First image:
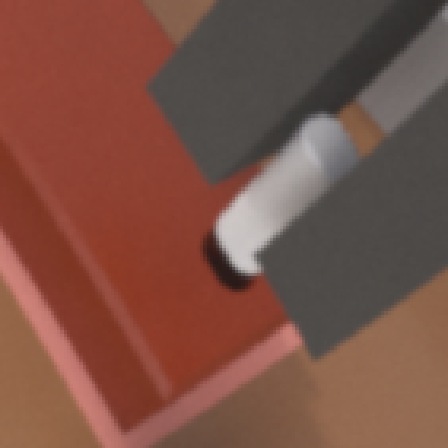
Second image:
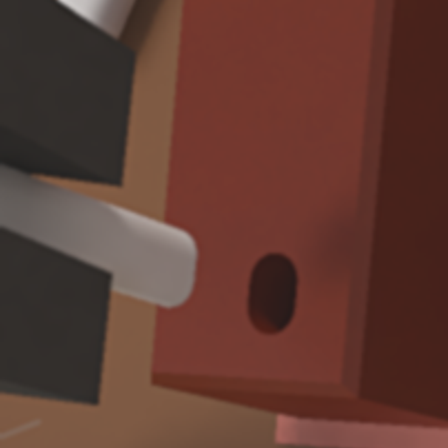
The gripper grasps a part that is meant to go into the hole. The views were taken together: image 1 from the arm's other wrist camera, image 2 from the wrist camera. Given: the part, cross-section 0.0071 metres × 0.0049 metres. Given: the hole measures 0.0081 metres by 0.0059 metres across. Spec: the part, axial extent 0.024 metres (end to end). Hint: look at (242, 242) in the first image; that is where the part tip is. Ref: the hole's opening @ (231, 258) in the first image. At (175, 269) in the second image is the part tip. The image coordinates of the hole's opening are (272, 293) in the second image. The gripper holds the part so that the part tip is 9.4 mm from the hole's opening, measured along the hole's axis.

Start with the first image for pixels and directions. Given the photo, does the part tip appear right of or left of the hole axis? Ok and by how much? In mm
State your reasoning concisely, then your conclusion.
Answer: Leading end at (242, 242), hole at (231, 258)
Gap along the axis ≈ 9.4 mm
Pushed straight in, it lands at (217, 268)
Its miss has a component of 15.7 px left
Scale that way ≈ 8.02 px/mm
Offset = 15.7 / 8.02 = 2.0 mm
Final answer: Left, 2.0 mm
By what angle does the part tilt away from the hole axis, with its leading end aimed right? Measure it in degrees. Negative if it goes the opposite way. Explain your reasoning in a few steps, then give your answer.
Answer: Leading end at (242, 242)
20 mm back along its center line: (315, 167)
If it were straight, that would be at (307, 174)
The difference has a component of 10.0 px right
At about 9.33 px/mm, that's 10.0 / 9.33 = 1.1 mm
Its tail end leans asin(1.1 / 20) = 3° that way, so its leading end points left
Final answer: -3
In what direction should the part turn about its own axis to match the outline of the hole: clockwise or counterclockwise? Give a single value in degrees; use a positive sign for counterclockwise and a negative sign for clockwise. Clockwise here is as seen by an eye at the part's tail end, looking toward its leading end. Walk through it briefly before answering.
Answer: Across its leading end, its midline runs from (225, 214) to (259, 270)
Matched to the hole, that would run from (225, 214) to (260, 270)
So it's rolled about 1° clockwise
Final answer: 1
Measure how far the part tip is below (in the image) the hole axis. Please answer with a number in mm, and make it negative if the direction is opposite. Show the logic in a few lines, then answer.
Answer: Leading end at (242, 242), hole at (231, 258)
Gap along the axis ≈ 9.4 mm
Pushed straight in, it lands at (217, 268)
Its miss has a component of 9.0 px down in the image
Scale that way ≈ 8.88 px/mm
Offset = 9.0 / 8.88 = 1.0 mm
Final answer: 1.0
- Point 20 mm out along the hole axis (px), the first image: (290, 196)
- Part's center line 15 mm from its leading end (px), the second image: (36, 222)
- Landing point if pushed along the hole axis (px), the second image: (254, 294)
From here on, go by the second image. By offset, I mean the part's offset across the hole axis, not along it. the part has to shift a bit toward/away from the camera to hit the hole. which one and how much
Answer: toward, 2.1 mm
